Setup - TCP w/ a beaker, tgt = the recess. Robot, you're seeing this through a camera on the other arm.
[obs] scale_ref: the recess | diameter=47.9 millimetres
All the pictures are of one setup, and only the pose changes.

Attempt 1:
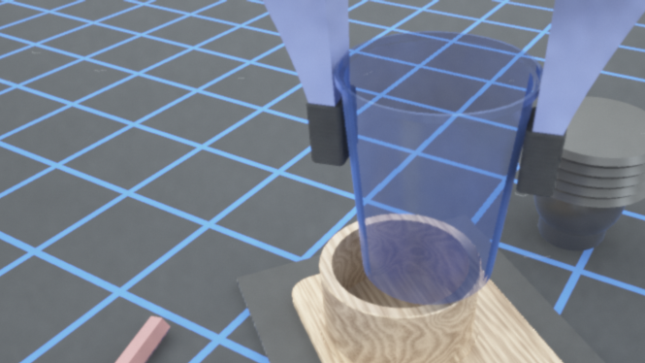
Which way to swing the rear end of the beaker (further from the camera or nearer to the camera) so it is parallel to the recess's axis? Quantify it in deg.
0 degrees
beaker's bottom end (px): (427, 260)
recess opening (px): (400, 260)
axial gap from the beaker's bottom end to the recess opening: 3 mm

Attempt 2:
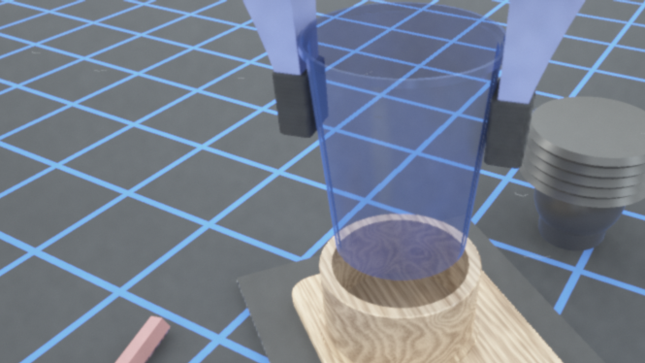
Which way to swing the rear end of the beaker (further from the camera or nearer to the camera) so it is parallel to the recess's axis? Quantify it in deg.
0 degrees
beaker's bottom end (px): (400, 236)
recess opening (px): (400, 260)
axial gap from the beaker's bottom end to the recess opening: 10 mm

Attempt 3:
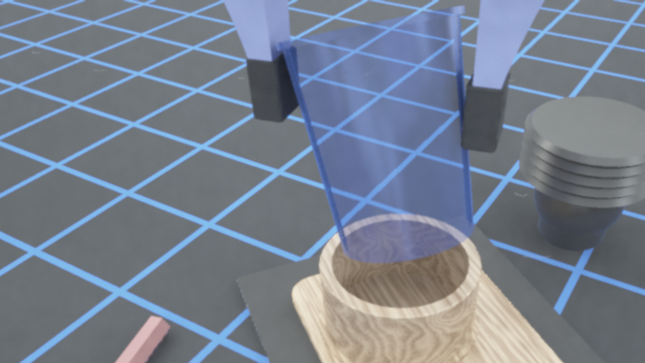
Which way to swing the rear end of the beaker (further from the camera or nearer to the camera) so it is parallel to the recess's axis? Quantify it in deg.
nearer, 19 degrees
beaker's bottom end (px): (408, 237)
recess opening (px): (400, 260)
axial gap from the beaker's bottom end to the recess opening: 11 mm

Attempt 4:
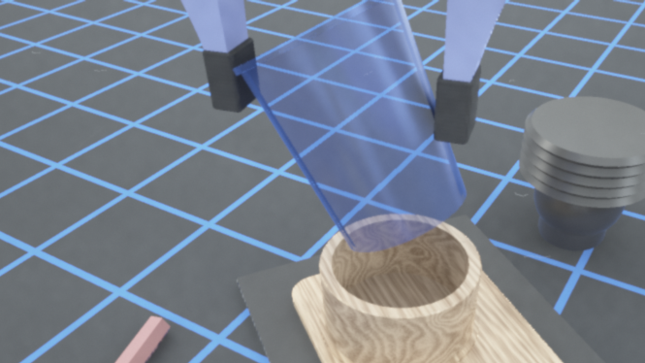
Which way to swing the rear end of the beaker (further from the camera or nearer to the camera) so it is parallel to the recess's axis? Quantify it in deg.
nearer, 15 degrees
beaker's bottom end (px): (406, 217)
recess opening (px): (400, 260)
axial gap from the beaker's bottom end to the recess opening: 13 mm

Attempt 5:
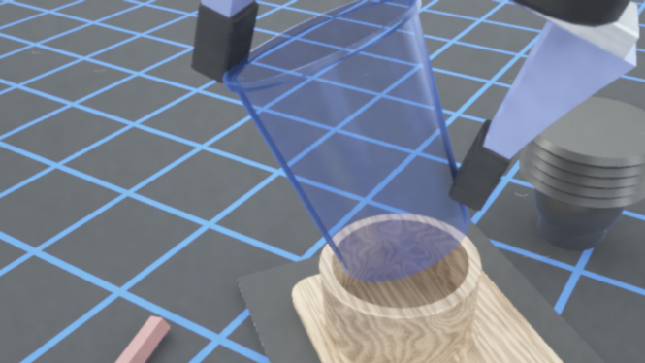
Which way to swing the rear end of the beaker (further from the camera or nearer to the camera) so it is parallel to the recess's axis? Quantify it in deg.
nearer, 6 degrees
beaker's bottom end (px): (403, 237)
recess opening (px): (400, 260)
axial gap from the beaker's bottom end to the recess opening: 15 mm

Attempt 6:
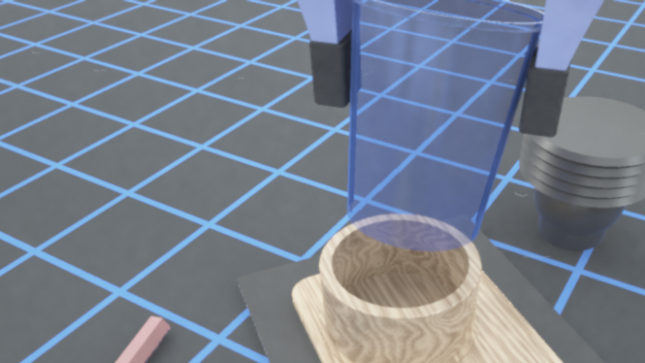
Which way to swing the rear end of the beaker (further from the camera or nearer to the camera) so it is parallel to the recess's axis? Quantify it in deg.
nearer, 10 degrees
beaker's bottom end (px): (413, 217)
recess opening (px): (400, 260)
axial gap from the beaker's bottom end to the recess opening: 16 mm

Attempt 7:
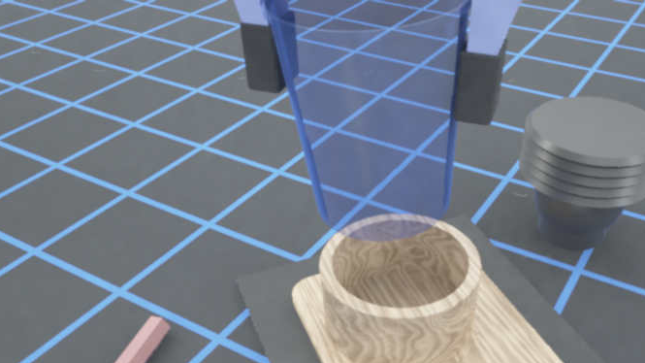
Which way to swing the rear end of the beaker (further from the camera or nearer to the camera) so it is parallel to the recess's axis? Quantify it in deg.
further, 2 degrees
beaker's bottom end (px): (383, 198)
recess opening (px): (400, 260)
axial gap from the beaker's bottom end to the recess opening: 20 mm

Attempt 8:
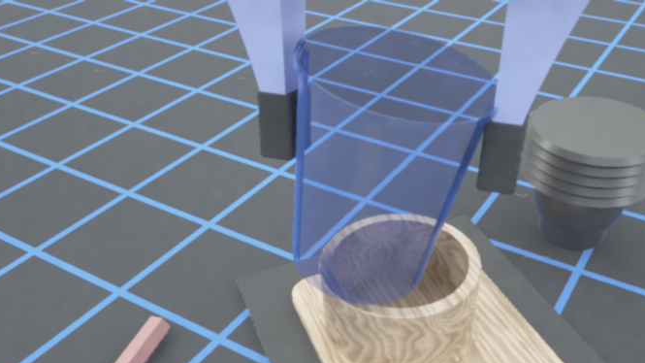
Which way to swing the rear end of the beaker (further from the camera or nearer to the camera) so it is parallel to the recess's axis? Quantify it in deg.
further, 1 degree
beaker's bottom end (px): (358, 257)
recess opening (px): (400, 260)
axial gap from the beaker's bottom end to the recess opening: 5 mm
